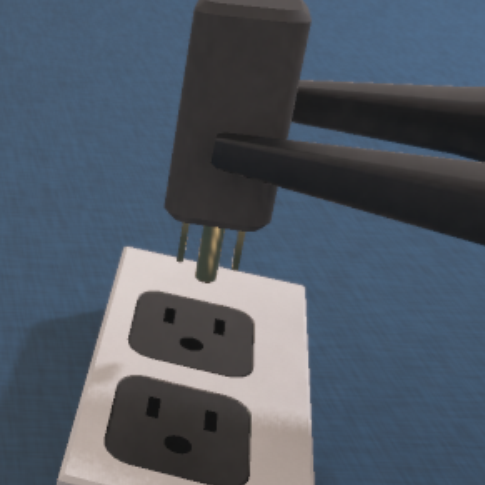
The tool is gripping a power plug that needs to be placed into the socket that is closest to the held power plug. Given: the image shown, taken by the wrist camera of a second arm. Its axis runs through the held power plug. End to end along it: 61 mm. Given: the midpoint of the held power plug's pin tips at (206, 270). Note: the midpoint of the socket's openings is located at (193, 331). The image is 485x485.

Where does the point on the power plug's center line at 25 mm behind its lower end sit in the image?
(224, 166)

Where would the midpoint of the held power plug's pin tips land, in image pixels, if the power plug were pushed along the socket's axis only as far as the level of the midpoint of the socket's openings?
(185, 346)

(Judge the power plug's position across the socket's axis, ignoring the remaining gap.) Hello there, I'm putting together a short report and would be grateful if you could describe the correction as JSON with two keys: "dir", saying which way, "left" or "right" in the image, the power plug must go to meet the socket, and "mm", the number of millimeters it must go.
{"dir": "right", "mm": 0.9}

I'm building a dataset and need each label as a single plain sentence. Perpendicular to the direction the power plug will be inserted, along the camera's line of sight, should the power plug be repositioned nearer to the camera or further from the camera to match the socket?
It should be repositioned further from the camera.

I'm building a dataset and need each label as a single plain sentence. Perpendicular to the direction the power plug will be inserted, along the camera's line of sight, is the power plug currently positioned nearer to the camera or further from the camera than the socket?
It is positioned nearer to the camera.

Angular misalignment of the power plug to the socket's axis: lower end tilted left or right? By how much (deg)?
5 degrees right

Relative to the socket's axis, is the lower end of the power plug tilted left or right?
Right

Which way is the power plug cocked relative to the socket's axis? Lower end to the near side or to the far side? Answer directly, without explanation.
Near side

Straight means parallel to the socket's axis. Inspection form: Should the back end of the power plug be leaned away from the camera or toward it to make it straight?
The back end should be leaned 6° toward the camera.

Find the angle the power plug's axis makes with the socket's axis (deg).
8
